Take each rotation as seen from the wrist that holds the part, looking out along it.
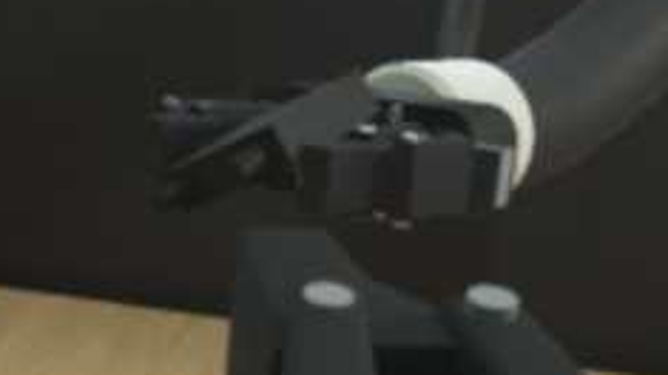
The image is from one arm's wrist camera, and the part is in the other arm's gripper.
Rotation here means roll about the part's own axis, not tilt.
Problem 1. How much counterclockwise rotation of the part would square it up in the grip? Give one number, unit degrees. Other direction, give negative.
+26
